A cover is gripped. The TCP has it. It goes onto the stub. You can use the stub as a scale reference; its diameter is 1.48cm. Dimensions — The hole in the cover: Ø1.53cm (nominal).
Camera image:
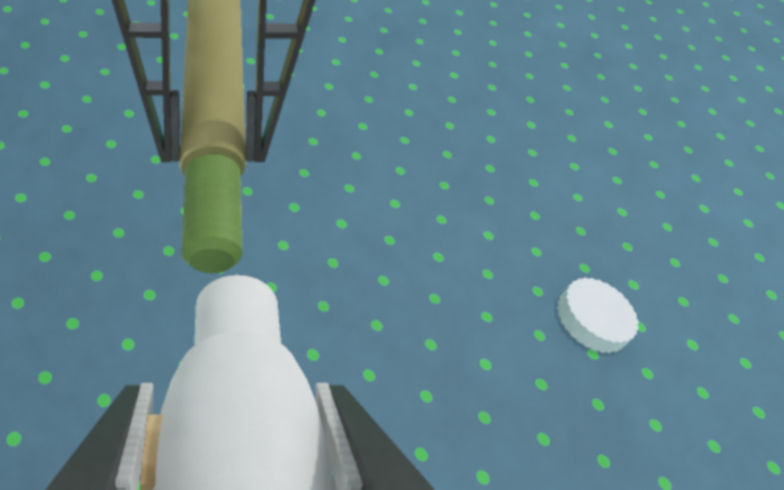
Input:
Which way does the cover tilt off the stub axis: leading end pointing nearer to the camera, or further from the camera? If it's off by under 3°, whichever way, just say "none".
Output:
further
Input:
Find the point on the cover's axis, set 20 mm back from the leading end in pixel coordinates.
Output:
x=238, y=374
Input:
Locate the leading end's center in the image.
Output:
x=236, y=305
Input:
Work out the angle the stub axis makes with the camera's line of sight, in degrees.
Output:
56.9
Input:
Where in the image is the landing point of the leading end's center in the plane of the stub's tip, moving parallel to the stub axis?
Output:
x=235, y=269
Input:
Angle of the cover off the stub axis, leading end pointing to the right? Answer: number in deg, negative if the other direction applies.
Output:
0.1
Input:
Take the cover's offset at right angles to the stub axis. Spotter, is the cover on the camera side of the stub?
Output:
No
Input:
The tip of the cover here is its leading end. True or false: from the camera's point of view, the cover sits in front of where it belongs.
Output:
False
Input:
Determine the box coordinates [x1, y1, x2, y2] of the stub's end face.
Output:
[189, 248, 234, 273]
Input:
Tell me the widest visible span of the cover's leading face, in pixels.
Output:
80
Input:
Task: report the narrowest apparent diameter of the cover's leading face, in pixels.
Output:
61
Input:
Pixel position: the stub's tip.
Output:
x=212, y=261
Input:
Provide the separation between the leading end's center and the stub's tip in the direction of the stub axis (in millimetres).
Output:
9.9
